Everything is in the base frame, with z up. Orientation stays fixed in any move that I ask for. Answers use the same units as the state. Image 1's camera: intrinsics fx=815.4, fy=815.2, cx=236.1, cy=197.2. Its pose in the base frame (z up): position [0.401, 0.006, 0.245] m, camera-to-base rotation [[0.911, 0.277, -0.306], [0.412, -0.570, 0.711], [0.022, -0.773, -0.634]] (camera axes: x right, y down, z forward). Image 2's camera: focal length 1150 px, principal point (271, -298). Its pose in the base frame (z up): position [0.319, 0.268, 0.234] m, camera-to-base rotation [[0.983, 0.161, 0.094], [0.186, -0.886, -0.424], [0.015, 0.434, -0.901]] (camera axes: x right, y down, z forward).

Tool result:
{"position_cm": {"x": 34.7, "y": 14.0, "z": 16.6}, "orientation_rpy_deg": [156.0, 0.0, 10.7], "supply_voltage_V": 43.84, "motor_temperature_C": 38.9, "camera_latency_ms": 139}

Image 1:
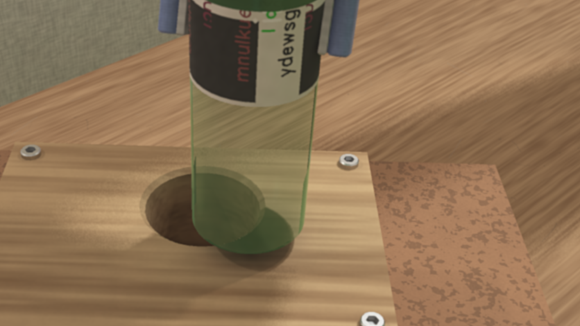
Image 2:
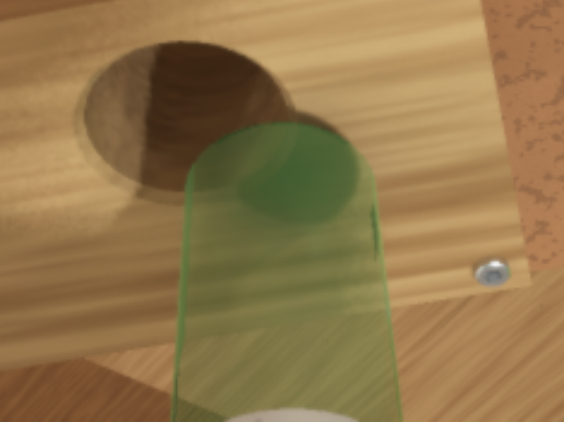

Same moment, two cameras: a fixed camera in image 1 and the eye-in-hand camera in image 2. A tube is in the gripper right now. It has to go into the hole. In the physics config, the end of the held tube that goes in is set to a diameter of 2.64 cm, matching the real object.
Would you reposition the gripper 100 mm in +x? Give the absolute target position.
{"x": 44.7, "y": 14.0, "z": 16.6}
